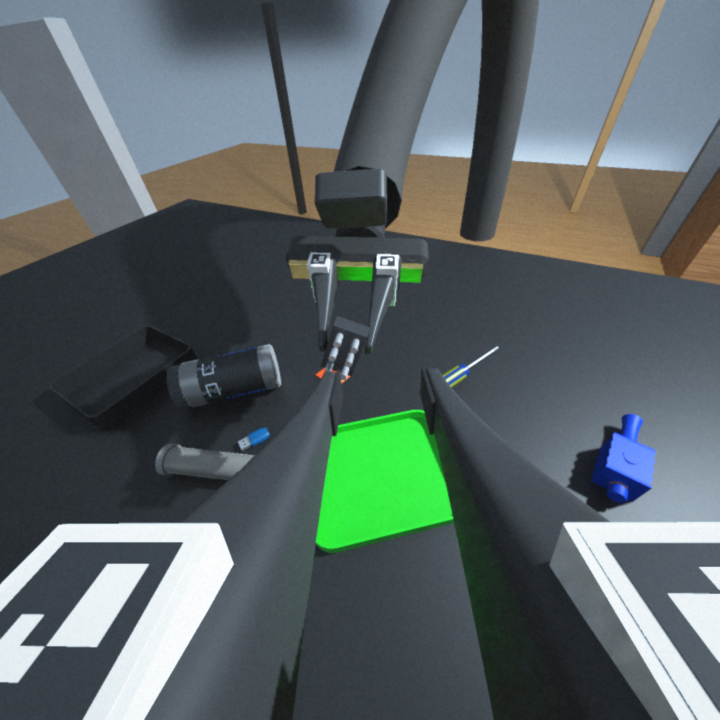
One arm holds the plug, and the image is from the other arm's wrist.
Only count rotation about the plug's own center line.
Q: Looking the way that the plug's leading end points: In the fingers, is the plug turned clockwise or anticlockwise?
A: Anticlockwise

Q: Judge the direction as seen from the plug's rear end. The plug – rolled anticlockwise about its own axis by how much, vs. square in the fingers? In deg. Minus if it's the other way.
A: 18

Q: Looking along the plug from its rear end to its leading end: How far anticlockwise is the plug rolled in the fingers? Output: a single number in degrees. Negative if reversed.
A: 18

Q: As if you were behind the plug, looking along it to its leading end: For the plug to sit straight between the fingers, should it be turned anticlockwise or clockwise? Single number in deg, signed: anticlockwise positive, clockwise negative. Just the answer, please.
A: -18

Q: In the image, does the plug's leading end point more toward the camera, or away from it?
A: Toward
